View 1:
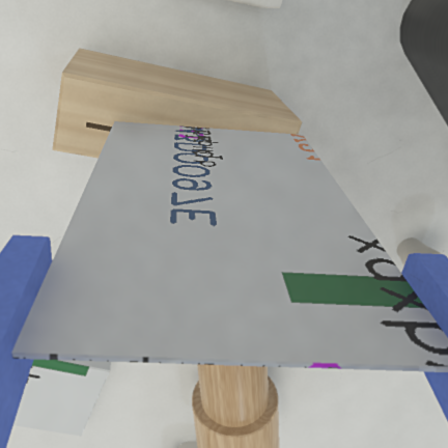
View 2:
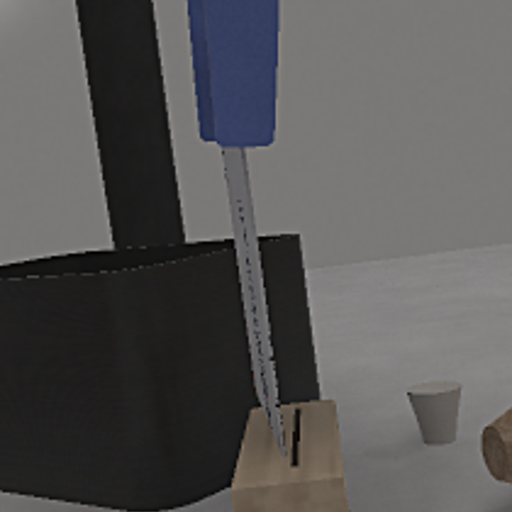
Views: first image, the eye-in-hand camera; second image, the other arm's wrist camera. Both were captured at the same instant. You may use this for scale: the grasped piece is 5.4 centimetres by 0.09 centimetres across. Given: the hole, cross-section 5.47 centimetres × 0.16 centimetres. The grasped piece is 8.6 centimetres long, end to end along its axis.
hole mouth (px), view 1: x=181, y=142
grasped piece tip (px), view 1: x=210, y=129
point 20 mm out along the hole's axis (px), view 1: x=187, y=170
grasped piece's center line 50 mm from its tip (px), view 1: x=224, y=214
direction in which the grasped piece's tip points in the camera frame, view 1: [-0.05, -0.40, 0.92]
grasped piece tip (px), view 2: x=269, y=421
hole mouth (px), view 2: x=296, y=434
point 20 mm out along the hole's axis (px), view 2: x=285, y=351
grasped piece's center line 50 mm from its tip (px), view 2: x=241, y=217
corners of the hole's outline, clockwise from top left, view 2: x=294, y=409, x=300, y=408, x=298, y=465, x=290, y=466
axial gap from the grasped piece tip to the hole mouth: 2.2 mm
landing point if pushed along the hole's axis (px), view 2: x=271, y=430
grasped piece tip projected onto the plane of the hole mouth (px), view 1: x=209, y=126

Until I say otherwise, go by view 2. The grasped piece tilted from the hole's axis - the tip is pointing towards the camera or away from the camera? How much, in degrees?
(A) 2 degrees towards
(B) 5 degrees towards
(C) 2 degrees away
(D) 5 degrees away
D

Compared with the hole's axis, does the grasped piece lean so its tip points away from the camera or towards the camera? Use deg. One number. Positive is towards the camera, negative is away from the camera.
-5

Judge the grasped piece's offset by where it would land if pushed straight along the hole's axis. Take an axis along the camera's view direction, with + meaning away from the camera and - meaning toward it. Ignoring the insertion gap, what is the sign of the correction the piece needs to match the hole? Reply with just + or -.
-

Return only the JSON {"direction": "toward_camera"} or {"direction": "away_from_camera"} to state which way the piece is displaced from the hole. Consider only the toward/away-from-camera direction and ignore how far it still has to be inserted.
{"direction": "away_from_camera"}

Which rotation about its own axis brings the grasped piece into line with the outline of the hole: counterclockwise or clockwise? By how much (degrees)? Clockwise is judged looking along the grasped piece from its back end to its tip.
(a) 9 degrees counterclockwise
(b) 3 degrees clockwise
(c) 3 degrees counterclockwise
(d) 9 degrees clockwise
d

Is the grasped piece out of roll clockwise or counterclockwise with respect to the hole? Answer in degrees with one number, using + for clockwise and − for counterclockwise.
-9

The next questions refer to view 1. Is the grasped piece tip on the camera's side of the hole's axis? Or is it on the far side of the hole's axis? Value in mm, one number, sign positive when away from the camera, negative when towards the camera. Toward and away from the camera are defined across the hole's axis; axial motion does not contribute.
-2.1

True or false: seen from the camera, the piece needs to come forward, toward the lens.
False
